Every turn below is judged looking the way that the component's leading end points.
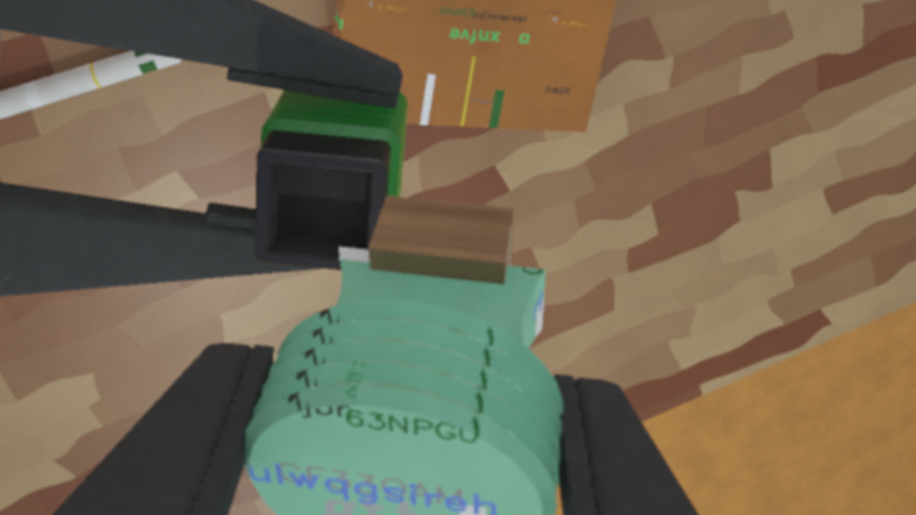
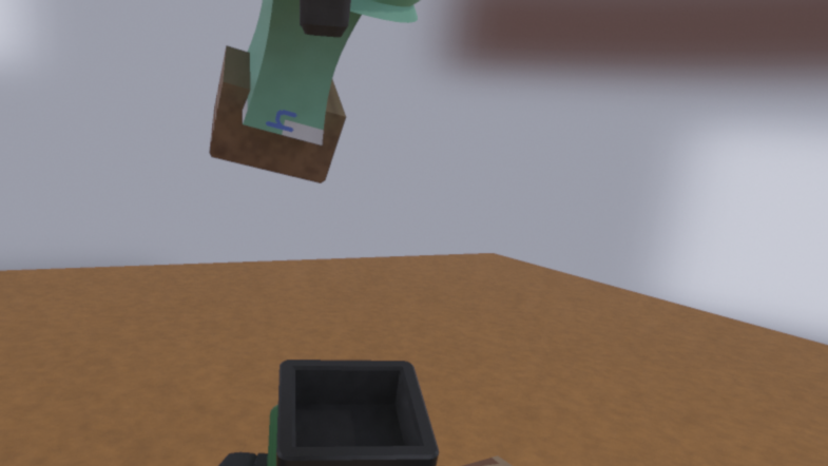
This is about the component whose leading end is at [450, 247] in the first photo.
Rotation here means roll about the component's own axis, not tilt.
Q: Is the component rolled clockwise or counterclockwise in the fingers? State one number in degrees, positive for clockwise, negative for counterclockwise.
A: -6
